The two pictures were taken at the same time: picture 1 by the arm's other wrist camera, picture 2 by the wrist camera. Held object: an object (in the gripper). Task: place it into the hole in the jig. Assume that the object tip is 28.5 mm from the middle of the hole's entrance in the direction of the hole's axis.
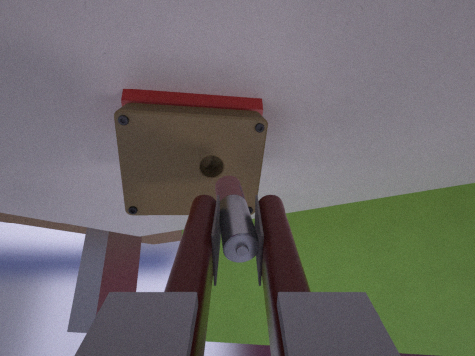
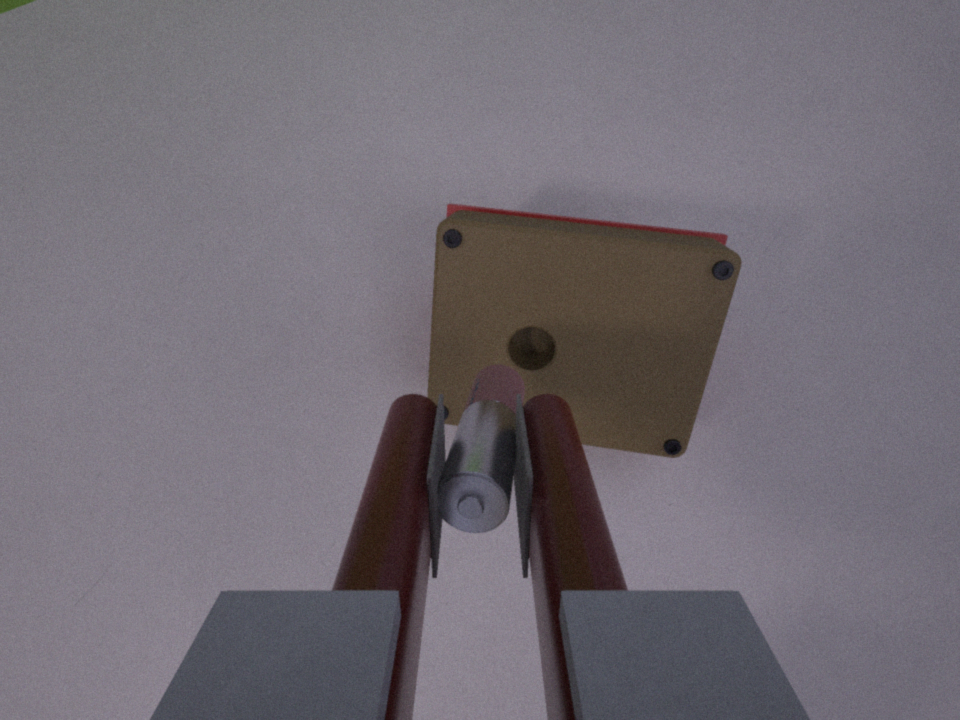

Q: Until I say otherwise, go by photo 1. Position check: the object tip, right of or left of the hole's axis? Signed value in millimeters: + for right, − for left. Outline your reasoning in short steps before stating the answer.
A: Leading end at (228, 186), hole at (211, 167)
Gap along the axis ≈ 28.5 mm
Pushed straight in, it lands at (223, 166)
Its miss has a component of 11.8 px right
Scale that way ≈ 1.54 px/mm
Offset = 11.8 / 1.54 = 7.7 mm
So: 7.7
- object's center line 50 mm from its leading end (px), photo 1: (241, 248)
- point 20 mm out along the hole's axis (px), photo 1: (213, 181)
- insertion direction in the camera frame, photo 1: [-0.13, -0.44, 0.89]
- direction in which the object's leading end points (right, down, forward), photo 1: [-0.14, -0.44, 0.89]
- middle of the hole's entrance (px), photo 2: (531, 349)
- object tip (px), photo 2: (498, 387)
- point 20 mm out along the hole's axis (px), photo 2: (528, 375)
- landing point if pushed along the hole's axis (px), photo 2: (507, 349)
